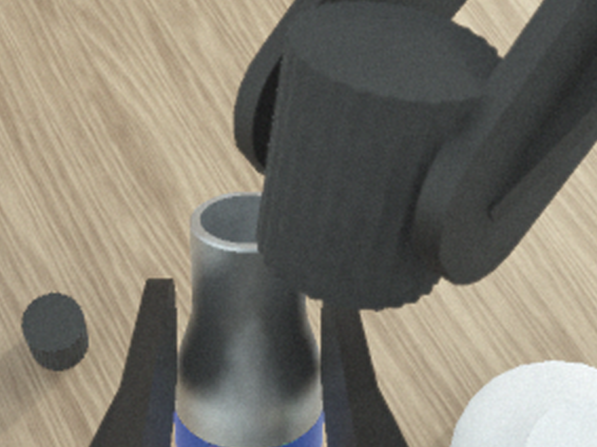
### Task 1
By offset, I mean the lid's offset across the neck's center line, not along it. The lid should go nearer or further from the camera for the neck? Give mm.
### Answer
Further, 15.6 mm.
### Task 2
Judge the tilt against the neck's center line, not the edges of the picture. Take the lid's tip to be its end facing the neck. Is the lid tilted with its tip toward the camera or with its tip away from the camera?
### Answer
It's tilted 7° with its tip away from the camera.
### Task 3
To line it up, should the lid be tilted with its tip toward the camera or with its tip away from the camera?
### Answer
Tilt it 7° with its tip toward the camera.
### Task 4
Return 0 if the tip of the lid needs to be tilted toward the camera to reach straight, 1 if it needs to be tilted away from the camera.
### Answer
0
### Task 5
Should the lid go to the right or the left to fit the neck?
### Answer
It should go to the left.
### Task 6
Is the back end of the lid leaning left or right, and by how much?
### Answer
Right, 7°
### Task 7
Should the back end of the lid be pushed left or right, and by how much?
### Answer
Left, 7°
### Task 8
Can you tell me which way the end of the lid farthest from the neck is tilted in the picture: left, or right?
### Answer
Right
